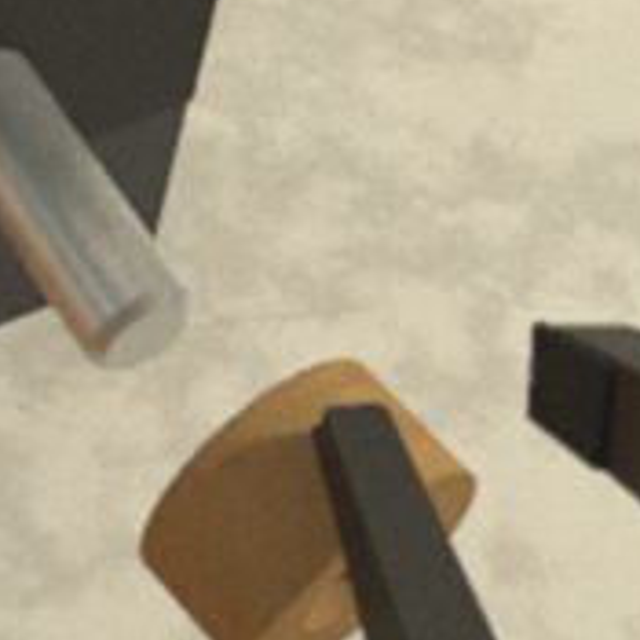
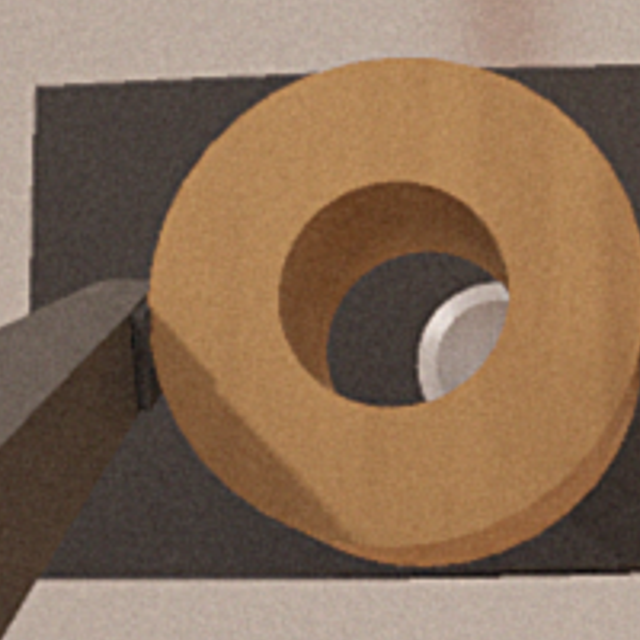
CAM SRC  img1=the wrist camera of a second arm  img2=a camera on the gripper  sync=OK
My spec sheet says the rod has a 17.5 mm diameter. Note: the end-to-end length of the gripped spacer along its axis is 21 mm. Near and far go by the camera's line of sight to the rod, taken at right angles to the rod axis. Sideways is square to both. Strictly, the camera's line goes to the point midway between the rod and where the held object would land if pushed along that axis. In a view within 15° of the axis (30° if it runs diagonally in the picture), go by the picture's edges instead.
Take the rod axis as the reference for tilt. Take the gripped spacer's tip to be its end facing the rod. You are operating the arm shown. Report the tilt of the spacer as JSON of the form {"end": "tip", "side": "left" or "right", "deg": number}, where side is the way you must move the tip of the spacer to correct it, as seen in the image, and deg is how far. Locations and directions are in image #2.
{"end": "tip", "side": "left", "deg": 3}
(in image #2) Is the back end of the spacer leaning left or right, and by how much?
Left, 3°
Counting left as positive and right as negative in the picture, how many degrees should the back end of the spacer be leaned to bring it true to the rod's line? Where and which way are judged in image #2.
-3°
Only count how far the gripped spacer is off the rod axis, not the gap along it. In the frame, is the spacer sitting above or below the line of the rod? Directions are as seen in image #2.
Below
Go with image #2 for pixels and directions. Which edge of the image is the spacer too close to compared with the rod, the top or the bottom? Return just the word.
bottom
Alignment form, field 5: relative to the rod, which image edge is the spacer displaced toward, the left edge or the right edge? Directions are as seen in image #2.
Left edge
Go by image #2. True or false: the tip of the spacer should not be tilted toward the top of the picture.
False
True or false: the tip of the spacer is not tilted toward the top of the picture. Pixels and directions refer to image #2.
True
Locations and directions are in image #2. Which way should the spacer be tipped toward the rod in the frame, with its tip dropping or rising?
rising
